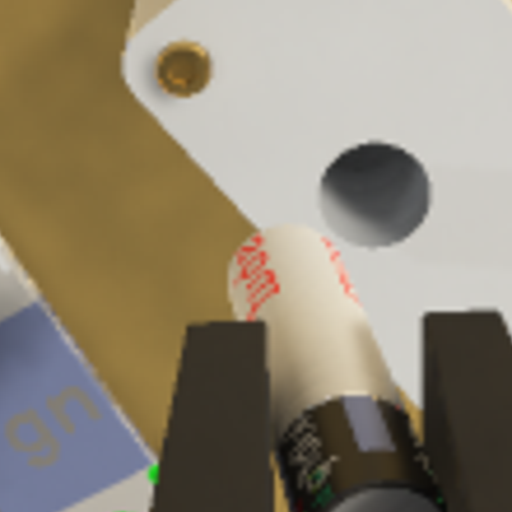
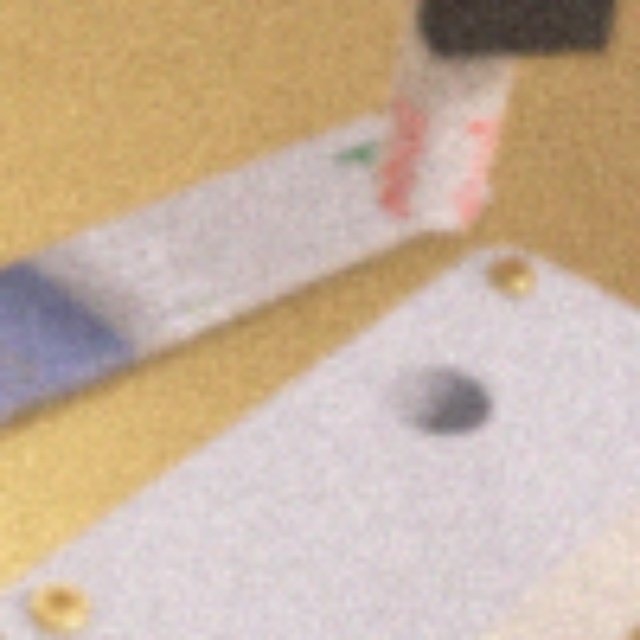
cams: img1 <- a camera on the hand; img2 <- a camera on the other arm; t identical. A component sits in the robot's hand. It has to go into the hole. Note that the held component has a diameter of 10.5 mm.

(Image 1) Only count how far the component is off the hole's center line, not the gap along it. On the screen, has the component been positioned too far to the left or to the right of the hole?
It has been positioned too far to the left.

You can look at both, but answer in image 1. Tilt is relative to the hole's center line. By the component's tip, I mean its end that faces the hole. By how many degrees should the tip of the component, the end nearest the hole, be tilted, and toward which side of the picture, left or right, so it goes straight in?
7° to the right
